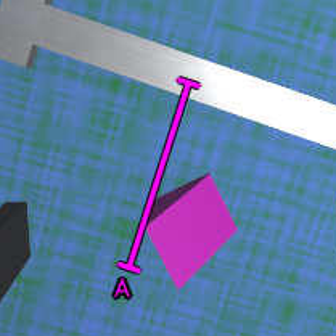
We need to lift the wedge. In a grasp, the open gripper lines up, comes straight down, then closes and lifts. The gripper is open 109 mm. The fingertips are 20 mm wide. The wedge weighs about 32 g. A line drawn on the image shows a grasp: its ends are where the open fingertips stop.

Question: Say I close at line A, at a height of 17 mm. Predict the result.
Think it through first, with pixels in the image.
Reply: Open fingertips: [129, 267] and [188, 82]
Way in: clear.
The fingers overlap it by 22 mm from their tips.
They meet a corner or a slope.
That's too steep for friction to hold.
Answer: It slips out as the fingers close.
